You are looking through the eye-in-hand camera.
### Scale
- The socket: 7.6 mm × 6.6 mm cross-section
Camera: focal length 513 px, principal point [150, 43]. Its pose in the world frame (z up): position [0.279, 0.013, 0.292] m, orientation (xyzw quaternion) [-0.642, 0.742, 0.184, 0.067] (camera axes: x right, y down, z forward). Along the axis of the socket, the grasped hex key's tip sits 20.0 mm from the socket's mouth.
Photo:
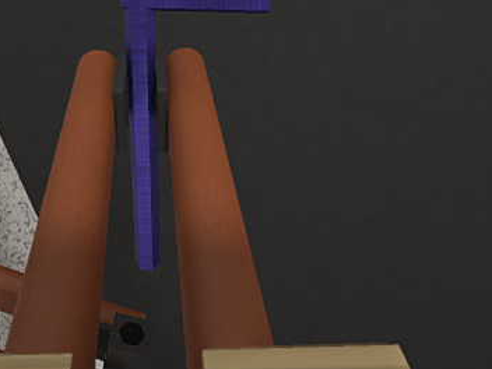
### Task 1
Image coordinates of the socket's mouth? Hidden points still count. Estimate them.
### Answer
[131, 333]

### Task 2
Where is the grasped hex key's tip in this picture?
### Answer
[148, 262]

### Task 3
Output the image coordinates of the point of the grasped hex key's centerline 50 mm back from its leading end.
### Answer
[142, 103]

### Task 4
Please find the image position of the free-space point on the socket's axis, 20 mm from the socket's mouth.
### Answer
[144, 285]

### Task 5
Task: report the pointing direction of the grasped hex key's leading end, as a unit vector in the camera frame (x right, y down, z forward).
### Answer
[0.02, 0.91, 0.41]

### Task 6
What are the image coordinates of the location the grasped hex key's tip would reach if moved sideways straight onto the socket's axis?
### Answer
[144, 285]

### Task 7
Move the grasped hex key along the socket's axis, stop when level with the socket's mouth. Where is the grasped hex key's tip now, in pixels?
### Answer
[135, 309]

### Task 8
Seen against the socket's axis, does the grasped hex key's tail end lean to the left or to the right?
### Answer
Left

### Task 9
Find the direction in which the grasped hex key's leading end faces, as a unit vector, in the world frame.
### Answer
[-0.95, 0.23, -0.21]

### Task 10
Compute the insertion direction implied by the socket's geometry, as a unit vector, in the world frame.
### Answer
[-0.89, 0.42, -0.18]

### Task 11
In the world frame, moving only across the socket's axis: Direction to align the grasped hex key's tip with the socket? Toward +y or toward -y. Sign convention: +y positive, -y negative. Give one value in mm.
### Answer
-1.2

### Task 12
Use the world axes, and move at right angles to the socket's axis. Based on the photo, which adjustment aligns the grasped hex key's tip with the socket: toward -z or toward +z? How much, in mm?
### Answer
+z, 7.0 mm

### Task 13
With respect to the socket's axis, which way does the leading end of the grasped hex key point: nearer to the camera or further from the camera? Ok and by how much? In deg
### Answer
0°

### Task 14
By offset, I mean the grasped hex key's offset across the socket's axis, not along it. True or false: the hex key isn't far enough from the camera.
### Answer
False

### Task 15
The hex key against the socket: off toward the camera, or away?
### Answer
away
